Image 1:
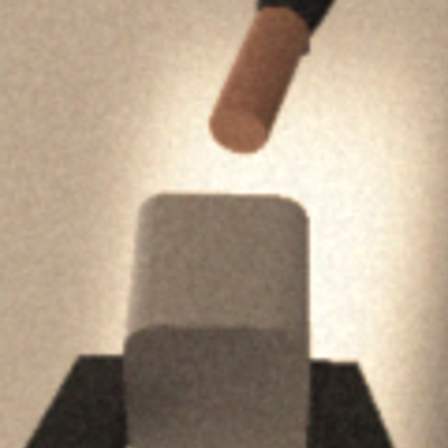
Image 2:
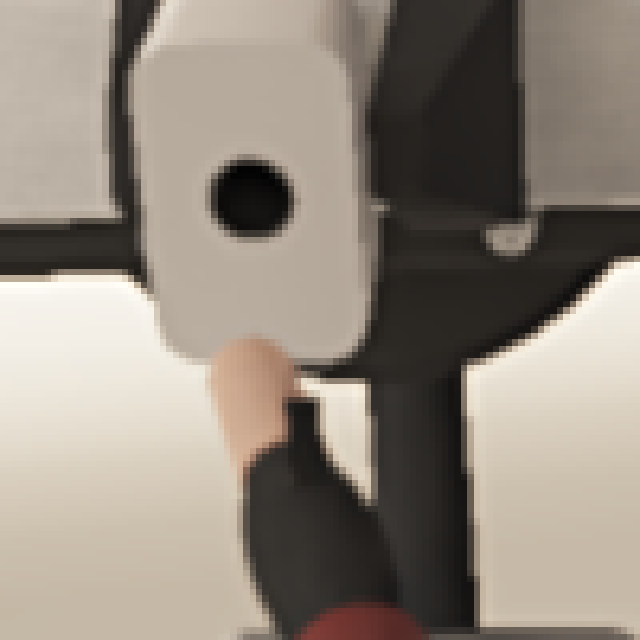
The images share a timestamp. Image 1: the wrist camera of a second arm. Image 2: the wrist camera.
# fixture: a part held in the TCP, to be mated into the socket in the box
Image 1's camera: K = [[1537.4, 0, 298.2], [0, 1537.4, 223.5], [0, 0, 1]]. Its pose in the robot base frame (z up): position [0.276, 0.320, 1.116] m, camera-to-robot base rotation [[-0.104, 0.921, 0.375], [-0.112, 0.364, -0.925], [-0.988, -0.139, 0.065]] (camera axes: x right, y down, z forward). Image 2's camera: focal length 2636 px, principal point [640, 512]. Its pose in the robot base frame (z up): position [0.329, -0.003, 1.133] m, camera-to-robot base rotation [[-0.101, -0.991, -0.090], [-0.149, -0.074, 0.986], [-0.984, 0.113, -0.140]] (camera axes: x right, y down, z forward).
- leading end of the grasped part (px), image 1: [237, 131]
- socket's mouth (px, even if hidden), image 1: [224, 293]
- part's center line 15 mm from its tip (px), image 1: [276, 39]
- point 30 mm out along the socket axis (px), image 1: [233, 93]
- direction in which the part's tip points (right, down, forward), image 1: [-0.24, 0.68, -0.69]
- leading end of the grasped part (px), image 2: [250, 376]
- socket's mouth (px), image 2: [251, 199]
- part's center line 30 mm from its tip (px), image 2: [327, 581]
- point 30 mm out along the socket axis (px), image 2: [202, 362]
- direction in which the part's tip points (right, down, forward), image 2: [-0.28, -0.44, 0.85]
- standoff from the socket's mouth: 14.5 mm
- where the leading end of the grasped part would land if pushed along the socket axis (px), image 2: [270, 298]
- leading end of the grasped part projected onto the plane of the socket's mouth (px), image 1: [233, 234]
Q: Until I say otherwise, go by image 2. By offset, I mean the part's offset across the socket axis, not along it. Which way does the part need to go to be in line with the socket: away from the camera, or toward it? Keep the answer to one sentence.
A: It needs to go toward the camera.
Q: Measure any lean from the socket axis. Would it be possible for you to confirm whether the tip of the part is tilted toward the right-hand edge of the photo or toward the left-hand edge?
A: It is tilted toward the left-hand edge.
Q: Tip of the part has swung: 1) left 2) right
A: 1
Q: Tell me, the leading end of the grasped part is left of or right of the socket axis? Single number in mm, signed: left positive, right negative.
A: -3.2
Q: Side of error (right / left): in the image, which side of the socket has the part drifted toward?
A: Right
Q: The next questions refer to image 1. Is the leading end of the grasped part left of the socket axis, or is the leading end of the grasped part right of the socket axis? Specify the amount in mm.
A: right, 0.6 mm
